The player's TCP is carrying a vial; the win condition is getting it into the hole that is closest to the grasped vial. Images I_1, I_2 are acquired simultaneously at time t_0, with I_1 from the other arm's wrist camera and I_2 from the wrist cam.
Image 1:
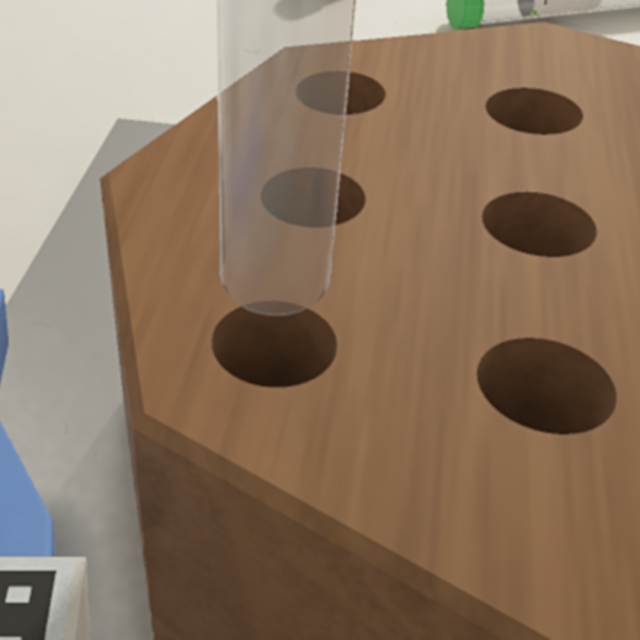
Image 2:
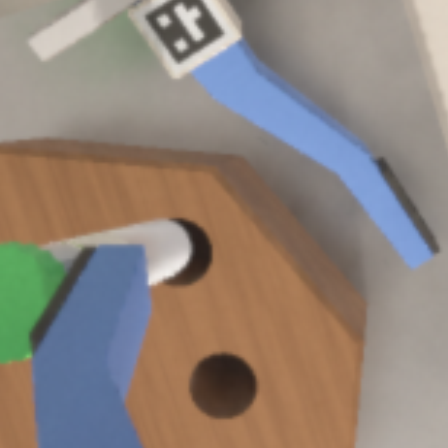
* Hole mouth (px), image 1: (274, 342)
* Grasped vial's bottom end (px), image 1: (274, 281)
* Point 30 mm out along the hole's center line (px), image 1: (283, 124)
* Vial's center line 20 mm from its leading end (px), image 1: (280, 128)
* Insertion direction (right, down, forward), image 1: [0.03, 0.76, 0.65]
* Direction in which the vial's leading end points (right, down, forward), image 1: [0.04, 0.72, 0.69]
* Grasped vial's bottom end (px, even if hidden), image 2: (162, 247)
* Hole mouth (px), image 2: (178, 252)
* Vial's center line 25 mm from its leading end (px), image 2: (133, 258)
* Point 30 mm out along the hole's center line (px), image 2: (149, 273)
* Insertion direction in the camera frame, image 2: [-0.02, -0.13, 0.99]
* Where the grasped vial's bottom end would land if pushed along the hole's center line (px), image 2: (173, 240)
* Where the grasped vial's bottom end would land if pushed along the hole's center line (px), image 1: (271, 358)
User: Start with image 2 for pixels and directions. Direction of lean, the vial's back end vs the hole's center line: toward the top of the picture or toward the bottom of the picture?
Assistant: Up
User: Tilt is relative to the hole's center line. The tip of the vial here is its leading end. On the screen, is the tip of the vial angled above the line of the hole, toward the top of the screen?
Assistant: No
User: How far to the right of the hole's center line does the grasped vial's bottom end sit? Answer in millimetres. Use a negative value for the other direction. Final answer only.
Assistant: -1.0
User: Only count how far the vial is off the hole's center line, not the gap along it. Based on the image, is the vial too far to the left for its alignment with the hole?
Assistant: Yes
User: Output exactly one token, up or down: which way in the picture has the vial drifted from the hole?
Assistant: up
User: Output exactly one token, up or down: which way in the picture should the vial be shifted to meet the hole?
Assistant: down
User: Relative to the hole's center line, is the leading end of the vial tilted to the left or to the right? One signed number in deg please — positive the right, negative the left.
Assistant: 1
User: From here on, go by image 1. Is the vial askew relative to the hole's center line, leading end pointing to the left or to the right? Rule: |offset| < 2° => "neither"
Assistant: neither
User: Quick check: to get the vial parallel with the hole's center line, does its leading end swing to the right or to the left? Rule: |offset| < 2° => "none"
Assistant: none
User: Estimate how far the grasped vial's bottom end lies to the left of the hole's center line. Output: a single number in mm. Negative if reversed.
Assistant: 0.2
